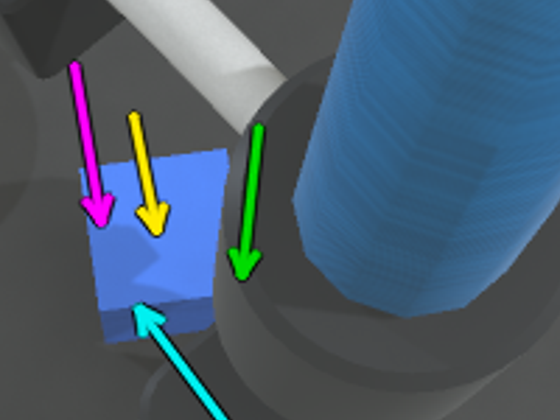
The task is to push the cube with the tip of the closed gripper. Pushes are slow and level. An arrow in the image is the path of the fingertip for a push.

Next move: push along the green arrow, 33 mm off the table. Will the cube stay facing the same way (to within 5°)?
No
